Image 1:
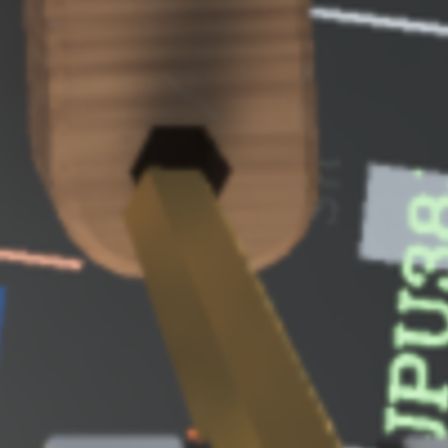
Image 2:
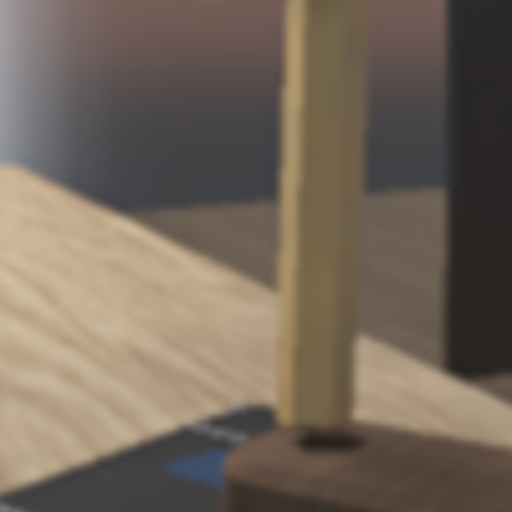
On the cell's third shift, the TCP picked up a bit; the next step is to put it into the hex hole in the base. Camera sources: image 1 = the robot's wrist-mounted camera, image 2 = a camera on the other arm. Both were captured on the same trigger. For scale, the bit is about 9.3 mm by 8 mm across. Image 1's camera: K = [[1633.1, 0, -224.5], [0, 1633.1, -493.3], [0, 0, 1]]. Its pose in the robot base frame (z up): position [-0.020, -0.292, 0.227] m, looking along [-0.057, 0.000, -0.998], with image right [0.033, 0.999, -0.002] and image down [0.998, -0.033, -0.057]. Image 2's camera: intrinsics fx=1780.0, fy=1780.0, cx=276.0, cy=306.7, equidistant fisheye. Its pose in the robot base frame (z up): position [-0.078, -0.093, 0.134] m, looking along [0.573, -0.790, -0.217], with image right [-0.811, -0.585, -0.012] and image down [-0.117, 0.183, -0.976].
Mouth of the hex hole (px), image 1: [180, 171]
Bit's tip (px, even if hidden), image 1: [173, 212]
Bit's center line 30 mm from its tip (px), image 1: [240, 371]
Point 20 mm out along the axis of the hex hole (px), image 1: [242, 260]
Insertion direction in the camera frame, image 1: [0.00, 0.06, 1.00]
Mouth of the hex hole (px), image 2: [330, 442]
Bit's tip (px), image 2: [314, 423]
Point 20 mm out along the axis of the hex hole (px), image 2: [329, 272]
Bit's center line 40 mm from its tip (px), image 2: [326, 79]
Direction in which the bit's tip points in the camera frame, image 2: [-0.03, 0.99, 0.15]
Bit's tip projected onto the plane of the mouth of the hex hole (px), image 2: [314, 435]
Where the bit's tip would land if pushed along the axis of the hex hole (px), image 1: [169, 206]
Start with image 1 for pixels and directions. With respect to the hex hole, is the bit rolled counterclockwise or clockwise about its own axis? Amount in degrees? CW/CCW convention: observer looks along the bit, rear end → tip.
Clockwise, 2 degrees
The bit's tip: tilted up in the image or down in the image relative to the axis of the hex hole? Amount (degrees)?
0 degrees
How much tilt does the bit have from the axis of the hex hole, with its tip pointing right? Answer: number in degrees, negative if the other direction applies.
5
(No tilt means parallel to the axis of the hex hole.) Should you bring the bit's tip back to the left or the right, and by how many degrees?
The left, 5°
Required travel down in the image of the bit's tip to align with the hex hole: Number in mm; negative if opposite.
-3.1
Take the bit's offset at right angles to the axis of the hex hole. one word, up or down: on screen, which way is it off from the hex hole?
down
